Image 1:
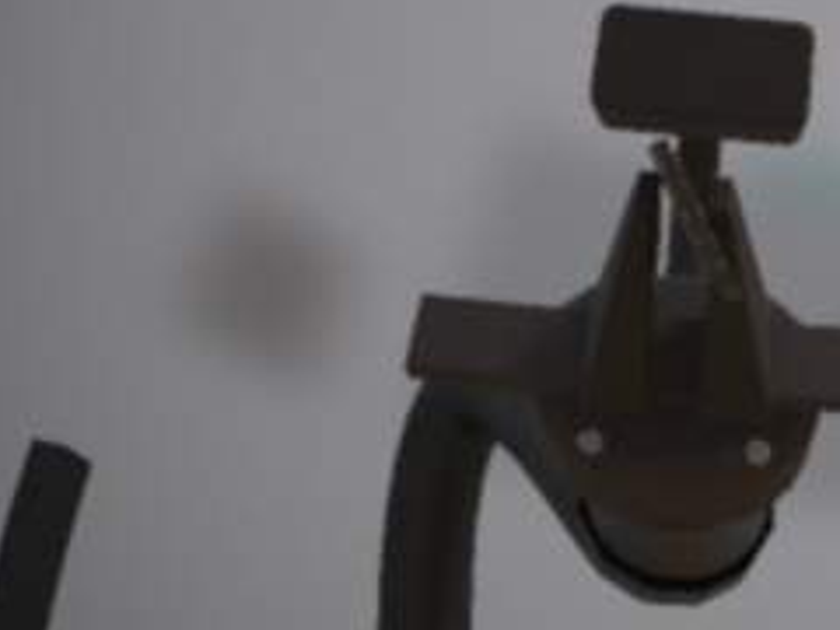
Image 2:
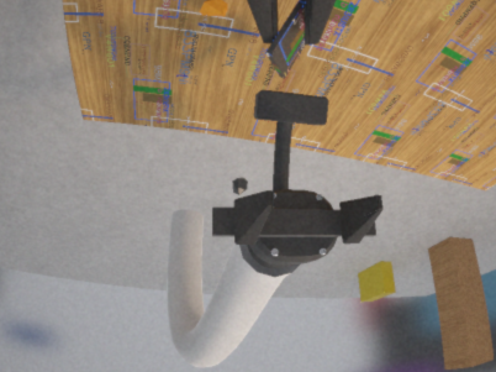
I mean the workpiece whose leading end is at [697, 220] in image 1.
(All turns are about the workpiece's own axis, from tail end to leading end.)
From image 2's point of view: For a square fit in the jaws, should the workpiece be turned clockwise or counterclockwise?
counterclockwise
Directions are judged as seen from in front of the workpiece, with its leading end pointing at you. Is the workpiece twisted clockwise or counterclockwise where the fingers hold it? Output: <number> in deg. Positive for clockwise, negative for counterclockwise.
-29
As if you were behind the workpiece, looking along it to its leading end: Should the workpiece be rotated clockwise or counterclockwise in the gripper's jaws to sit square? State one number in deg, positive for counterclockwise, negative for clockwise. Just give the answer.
+29
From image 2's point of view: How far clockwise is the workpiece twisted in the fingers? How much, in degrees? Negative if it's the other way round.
+29
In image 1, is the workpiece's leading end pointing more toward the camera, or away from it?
toward
